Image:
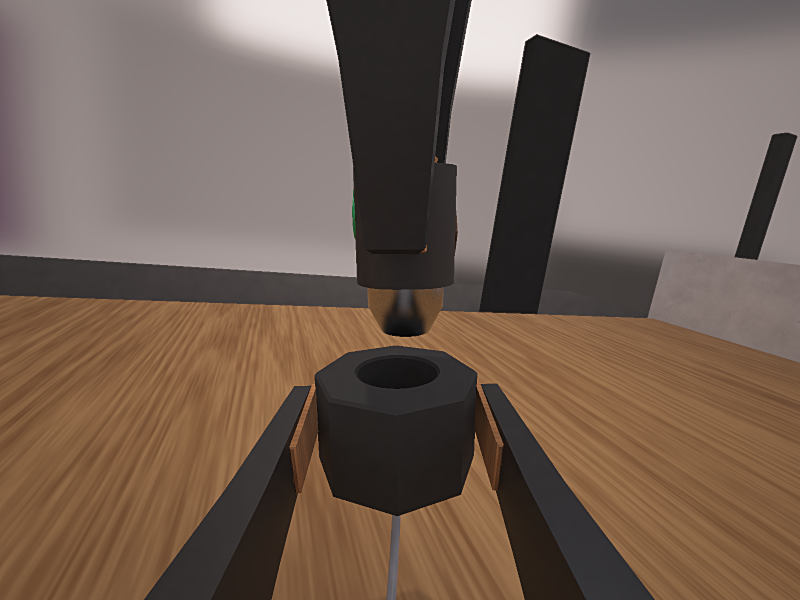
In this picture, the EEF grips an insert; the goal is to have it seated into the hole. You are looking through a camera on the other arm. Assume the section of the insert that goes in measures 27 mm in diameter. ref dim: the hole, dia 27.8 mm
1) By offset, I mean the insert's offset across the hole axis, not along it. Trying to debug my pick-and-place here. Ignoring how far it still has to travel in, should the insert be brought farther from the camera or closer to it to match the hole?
Closer

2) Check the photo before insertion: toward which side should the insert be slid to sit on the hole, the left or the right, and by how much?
The left, 3.0 mm
